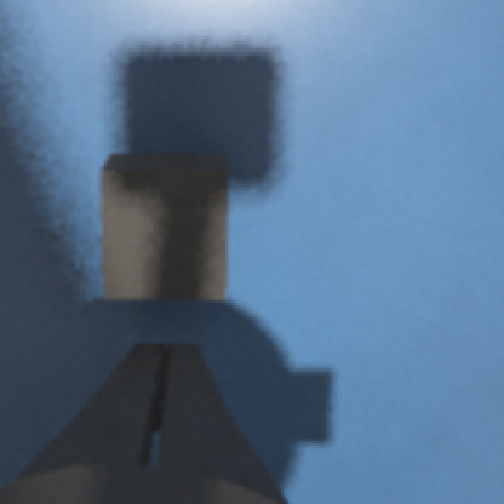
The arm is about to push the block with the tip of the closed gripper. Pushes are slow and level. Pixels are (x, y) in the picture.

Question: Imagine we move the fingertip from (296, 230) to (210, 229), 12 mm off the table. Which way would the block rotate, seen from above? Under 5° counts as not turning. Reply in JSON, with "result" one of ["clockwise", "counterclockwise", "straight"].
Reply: {"result": "straight"}
